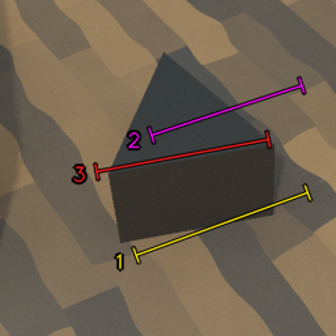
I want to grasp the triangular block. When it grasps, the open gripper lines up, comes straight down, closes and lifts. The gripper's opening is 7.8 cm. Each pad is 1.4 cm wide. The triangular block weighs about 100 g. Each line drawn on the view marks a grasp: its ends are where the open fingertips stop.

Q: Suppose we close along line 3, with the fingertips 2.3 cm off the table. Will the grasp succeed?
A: Yes
